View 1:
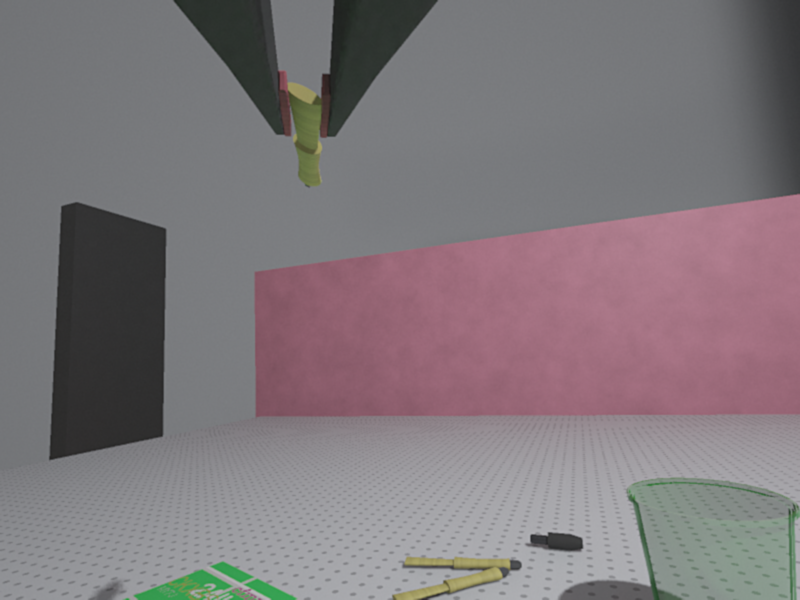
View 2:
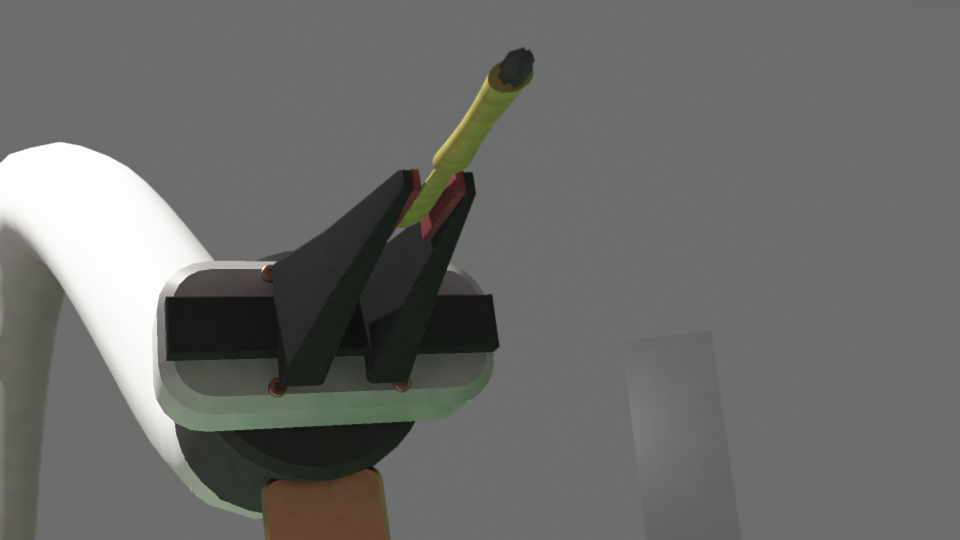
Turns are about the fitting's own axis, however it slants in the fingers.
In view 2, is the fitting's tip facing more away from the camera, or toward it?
toward
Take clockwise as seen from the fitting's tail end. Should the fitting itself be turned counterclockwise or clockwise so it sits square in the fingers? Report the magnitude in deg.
counterclockwise, 27 deg
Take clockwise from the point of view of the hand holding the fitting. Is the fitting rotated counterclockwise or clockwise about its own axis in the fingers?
clockwise
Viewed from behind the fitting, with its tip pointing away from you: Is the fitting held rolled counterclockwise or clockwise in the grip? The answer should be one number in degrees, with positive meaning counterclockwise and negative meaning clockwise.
-27
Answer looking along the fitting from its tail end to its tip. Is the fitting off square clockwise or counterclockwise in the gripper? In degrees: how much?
clockwise, 27 deg
